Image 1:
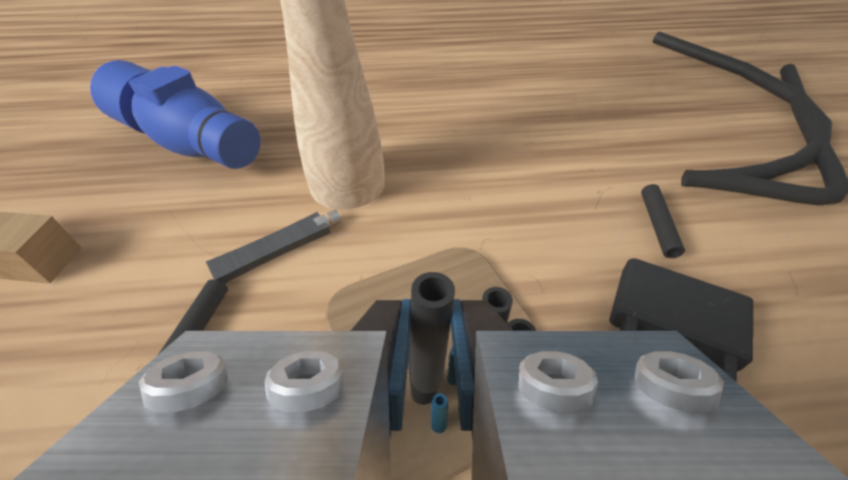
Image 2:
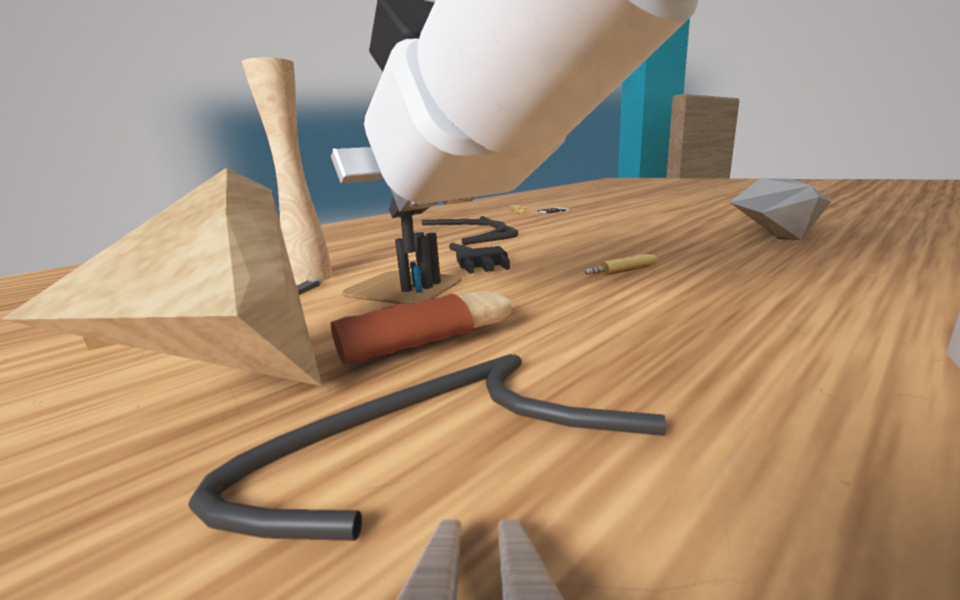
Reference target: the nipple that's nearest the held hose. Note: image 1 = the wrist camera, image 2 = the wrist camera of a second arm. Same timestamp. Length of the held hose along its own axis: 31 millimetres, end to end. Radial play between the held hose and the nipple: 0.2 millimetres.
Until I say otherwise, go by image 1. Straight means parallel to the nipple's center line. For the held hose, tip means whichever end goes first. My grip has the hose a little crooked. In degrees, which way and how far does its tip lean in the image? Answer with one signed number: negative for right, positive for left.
2.1°
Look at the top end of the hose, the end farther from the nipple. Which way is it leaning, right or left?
Right
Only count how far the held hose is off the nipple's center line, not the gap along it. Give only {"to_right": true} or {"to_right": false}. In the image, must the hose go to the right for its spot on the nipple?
{"to_right": true}
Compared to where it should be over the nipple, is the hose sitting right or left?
left
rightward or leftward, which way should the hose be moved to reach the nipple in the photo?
rightward
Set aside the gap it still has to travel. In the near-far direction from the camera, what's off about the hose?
It's too far from the camera.
